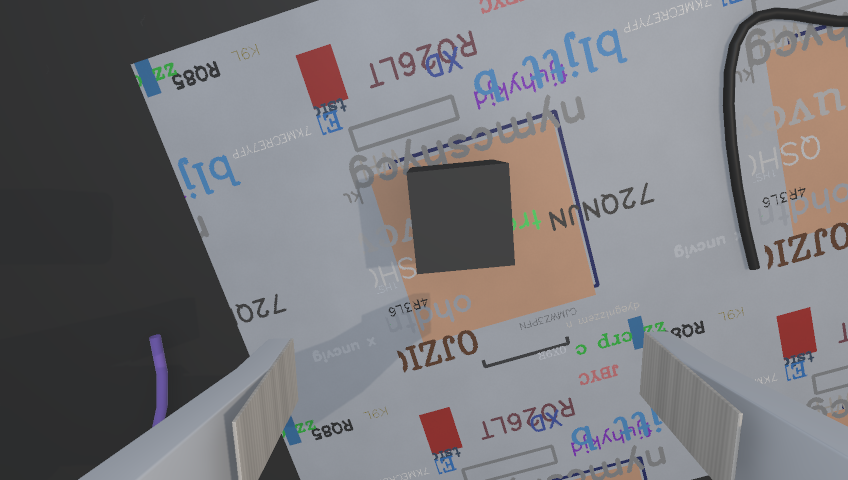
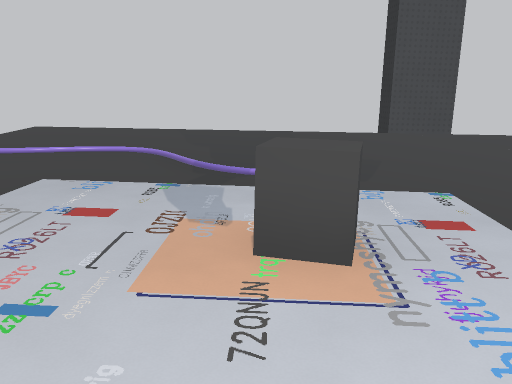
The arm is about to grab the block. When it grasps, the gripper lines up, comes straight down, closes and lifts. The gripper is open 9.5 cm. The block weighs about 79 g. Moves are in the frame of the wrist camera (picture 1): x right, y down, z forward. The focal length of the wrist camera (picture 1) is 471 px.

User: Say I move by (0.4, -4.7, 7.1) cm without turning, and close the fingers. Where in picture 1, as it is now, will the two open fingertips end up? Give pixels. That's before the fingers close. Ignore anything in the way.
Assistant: (350, 214) and (573, 210)

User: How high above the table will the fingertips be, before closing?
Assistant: 4.3 cm

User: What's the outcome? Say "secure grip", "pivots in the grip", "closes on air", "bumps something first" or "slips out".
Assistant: secure grip

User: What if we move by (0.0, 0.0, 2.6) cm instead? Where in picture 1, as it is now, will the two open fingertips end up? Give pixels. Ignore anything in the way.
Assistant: (317, 347) and (604, 342)

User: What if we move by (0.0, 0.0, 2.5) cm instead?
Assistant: (316, 349) and (606, 343)
